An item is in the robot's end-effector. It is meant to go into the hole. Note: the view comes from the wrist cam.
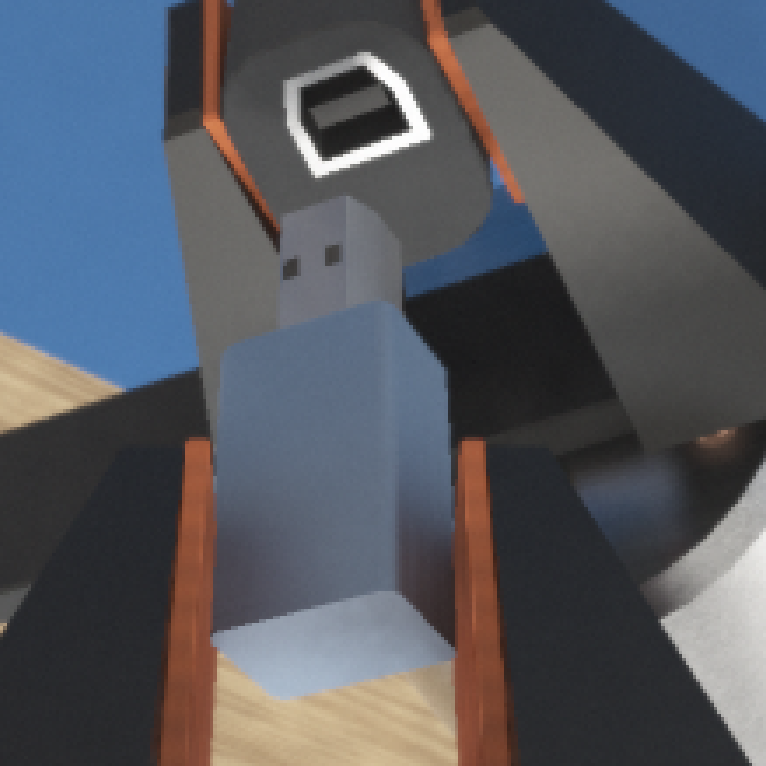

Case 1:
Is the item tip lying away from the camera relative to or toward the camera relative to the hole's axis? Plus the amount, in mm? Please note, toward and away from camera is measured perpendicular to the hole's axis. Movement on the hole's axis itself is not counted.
away, 3.9 mm

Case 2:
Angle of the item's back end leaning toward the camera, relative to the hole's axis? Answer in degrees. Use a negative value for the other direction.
-12

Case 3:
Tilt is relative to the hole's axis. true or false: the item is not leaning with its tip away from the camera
true
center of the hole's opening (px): (349, 112)
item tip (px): (334, 229)
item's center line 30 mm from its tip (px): (333, 588)
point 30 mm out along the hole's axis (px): (348, 366)
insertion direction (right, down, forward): [0.01, -0.49, 0.87]
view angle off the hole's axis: 35 degrees
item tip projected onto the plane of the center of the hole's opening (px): (336, 150)
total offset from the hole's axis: 4.1 mm
